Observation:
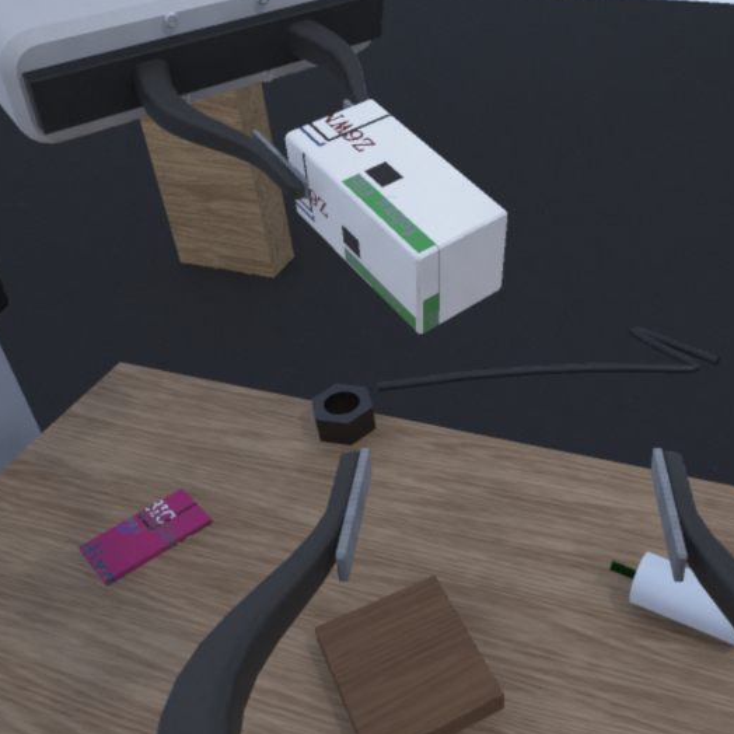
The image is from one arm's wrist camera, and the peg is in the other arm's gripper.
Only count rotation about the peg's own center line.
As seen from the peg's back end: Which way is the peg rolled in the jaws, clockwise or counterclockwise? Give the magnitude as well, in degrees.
Clockwise, 5°
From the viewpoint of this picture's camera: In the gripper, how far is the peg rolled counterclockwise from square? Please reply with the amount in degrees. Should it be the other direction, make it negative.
5
